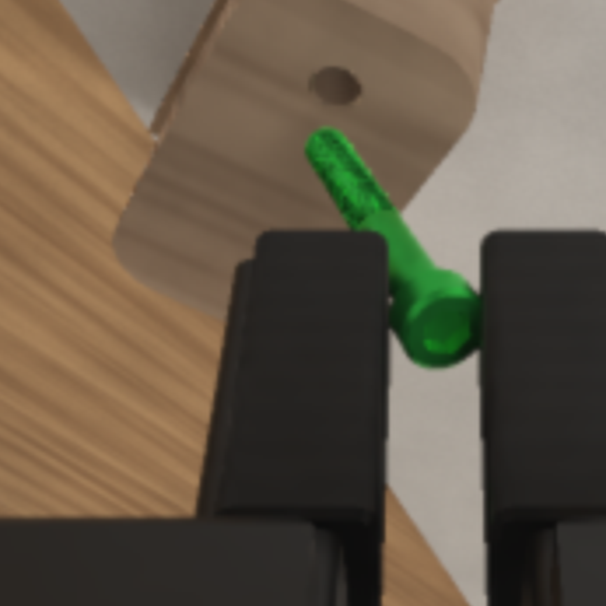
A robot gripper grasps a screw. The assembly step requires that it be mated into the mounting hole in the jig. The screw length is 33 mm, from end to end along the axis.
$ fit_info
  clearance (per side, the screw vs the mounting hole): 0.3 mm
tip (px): [325, 146]
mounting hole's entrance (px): [335, 88]
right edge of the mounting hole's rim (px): [359, 96]
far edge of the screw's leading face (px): [322, 167]
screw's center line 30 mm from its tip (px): [434, 312]
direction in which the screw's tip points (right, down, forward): [-0.33, -0.31, 0.89]
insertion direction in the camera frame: [0.14, -0.63, 0.77]
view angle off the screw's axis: 27 degrees
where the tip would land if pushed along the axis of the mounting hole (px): [334, 116]
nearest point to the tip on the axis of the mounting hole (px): [326, 118]
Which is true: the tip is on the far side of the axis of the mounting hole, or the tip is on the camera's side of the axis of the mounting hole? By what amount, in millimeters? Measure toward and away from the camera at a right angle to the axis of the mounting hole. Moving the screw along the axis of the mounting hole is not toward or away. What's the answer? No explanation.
far side, 3 mm
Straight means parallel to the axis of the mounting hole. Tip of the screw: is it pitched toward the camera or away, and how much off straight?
Away, 28°
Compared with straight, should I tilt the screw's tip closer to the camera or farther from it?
Closer to the camera.
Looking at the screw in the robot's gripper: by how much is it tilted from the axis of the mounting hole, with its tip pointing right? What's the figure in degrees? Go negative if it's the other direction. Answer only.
-20
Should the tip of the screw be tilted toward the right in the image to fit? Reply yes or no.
yes
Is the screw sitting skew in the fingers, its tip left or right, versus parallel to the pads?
left
